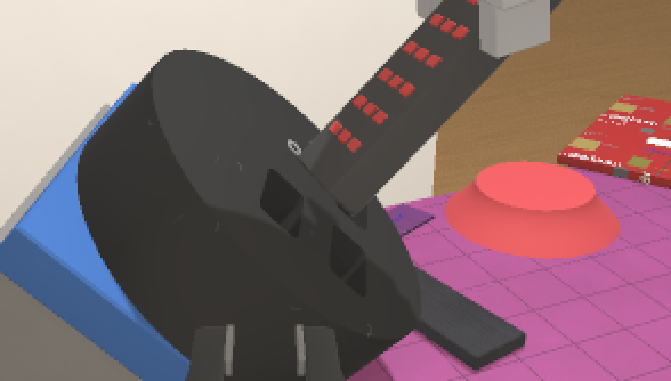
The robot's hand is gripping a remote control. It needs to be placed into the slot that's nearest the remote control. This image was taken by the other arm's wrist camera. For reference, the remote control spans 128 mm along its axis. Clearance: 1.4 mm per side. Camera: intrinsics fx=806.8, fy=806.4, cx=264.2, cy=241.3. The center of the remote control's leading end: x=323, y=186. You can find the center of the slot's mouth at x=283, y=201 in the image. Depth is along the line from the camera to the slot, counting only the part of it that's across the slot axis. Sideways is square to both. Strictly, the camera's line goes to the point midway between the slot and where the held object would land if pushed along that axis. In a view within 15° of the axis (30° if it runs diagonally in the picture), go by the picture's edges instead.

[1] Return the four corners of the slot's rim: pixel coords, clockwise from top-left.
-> x=269, y=165, x=304, y=197, x=297, y=241, x=258, y=206

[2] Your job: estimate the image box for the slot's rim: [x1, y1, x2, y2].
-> [258, 165, 304, 241]

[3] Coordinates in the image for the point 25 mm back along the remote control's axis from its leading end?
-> x=375, y=132

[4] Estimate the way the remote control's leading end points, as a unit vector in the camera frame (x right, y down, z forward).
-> [-0.68, 0.72, 0.15]

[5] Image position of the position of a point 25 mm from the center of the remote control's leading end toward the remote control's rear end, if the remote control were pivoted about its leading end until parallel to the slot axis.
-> x=378, y=138

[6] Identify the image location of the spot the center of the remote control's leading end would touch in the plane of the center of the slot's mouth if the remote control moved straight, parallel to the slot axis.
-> x=289, y=217

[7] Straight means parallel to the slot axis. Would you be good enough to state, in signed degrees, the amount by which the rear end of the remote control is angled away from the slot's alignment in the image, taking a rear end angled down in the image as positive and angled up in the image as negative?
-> -4.6°

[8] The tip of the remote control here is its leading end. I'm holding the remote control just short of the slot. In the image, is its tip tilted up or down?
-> Down

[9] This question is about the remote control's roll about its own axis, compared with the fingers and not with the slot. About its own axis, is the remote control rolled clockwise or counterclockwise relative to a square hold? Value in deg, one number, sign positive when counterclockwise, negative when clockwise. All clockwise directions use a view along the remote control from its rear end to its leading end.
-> -1.3

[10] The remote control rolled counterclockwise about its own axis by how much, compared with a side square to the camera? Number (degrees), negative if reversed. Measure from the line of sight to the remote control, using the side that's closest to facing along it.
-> +34.1

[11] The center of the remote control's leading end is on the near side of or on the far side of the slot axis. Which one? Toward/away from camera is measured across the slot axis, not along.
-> Near side

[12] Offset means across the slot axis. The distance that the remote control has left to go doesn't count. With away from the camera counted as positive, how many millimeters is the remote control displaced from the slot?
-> -5.3 mm

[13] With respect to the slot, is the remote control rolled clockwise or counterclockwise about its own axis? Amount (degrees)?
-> 18.4° counterclockwise

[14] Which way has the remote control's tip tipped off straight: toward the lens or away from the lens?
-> Toward the lens, by 16.9°.

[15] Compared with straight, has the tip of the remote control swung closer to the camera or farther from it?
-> closer
